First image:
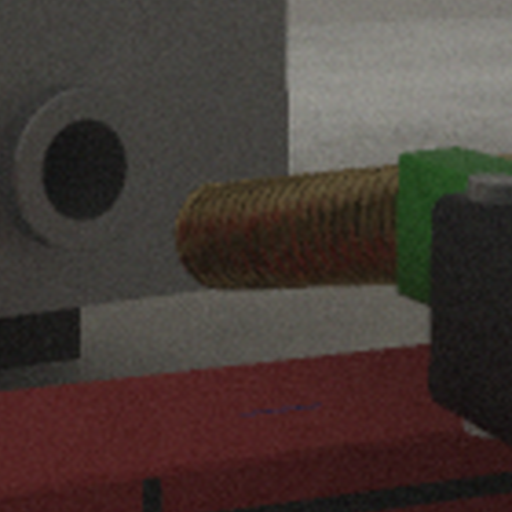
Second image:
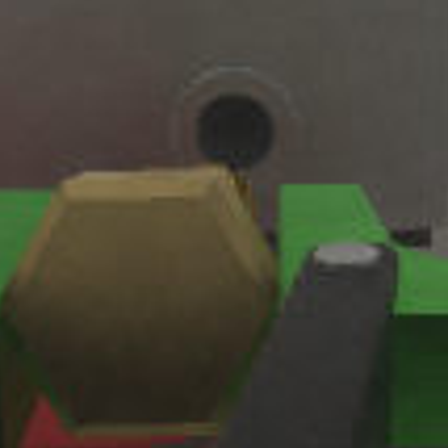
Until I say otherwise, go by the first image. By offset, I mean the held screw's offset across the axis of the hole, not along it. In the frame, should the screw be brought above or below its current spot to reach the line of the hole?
Above
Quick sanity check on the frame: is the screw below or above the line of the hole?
Below
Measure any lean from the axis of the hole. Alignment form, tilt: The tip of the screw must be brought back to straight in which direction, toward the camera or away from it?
The tip must be brought back 3° toward the camera.
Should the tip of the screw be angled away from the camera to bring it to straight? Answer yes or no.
no
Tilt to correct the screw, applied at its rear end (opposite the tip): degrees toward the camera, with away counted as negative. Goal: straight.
-3°
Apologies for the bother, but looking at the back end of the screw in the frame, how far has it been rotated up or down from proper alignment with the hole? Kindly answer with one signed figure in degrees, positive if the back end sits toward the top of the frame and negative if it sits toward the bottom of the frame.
+11°
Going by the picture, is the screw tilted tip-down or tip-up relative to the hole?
tip-down
